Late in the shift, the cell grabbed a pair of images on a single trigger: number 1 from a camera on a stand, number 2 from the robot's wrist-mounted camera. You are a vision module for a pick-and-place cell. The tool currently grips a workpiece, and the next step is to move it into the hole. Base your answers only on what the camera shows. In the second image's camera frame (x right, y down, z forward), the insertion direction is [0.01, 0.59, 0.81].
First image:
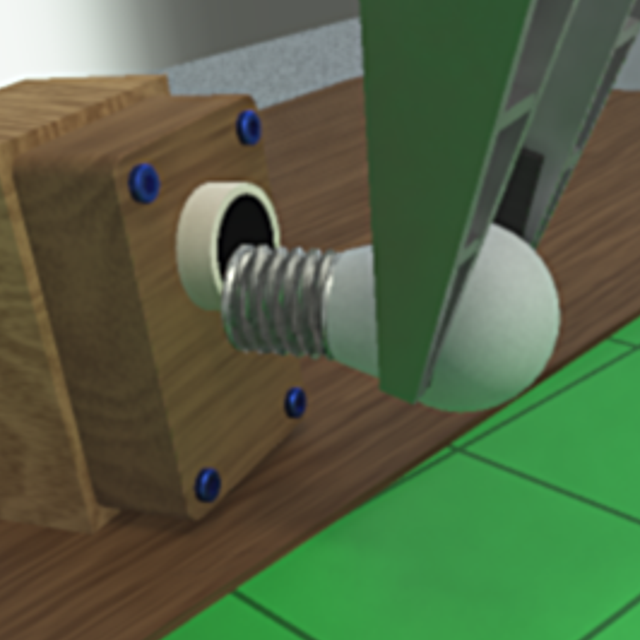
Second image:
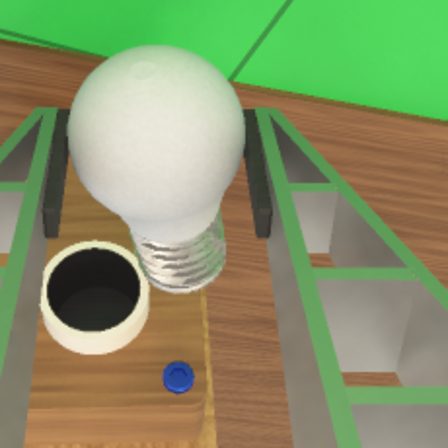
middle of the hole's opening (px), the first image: (246, 248)
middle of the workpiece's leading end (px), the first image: (241, 297)
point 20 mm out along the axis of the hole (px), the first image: (352, 252)
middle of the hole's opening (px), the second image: (93, 288)
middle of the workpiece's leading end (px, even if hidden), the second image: (182, 257)
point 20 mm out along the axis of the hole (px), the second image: (87, 236)
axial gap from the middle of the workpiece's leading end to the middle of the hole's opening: 9 mm
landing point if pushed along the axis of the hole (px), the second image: (181, 280)
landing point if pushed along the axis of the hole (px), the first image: (192, 295)

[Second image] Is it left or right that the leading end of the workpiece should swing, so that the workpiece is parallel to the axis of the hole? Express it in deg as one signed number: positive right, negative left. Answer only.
-8

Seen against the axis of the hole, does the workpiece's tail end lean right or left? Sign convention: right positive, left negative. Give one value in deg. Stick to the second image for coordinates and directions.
-8

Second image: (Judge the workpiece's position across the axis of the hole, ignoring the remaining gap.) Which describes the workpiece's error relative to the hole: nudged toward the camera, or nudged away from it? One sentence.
It's nudged away from the camera.

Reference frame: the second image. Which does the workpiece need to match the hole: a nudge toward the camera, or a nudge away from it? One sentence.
It needs a nudge toward the camera.

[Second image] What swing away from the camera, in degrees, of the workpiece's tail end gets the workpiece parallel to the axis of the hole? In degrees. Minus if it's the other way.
-5

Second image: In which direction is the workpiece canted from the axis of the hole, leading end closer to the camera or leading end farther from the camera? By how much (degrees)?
closer, 5°
